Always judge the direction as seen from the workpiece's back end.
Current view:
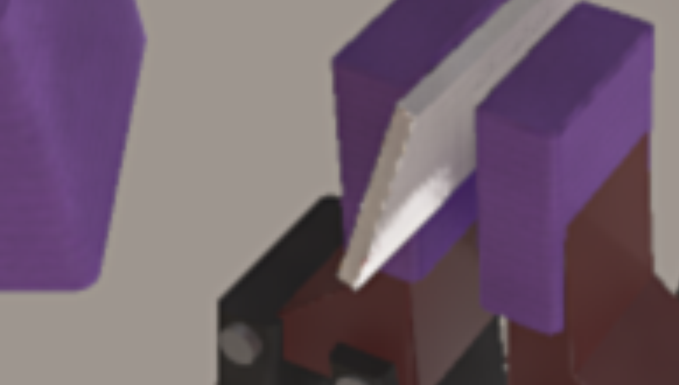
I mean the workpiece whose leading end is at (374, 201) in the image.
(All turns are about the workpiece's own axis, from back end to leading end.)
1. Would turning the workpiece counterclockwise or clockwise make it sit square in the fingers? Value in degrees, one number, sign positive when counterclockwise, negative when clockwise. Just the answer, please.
-18.1

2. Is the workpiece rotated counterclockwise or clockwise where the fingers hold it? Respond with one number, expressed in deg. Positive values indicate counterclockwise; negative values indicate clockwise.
18.1
